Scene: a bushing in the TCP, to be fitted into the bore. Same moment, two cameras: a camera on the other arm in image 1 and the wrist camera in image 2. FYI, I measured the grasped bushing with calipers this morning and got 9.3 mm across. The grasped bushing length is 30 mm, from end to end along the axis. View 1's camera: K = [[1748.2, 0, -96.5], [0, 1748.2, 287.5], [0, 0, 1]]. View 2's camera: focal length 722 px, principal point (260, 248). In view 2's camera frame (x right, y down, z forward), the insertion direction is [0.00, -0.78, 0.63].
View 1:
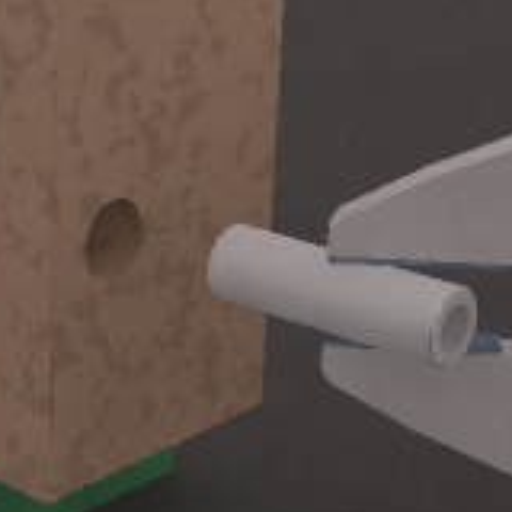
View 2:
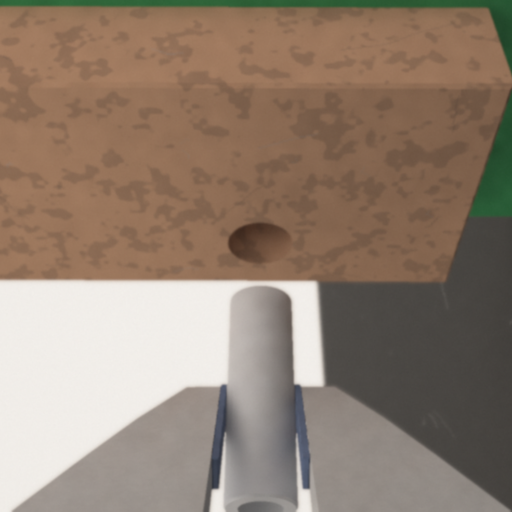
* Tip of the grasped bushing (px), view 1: (232, 261)
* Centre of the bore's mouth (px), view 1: (114, 240)
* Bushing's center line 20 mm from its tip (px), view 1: (373, 304)
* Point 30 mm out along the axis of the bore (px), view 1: (311, 301)
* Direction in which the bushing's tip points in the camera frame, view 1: [-0.66, -0.25, 0.70]
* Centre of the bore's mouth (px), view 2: (260, 243)
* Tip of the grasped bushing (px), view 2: (260, 303)
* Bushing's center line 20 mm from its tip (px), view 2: (260, 429)
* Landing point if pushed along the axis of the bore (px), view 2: (261, 226)
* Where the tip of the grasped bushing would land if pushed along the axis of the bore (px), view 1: (137, 232)
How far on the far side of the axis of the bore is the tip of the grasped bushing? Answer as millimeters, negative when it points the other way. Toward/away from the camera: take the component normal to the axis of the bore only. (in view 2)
-4.5
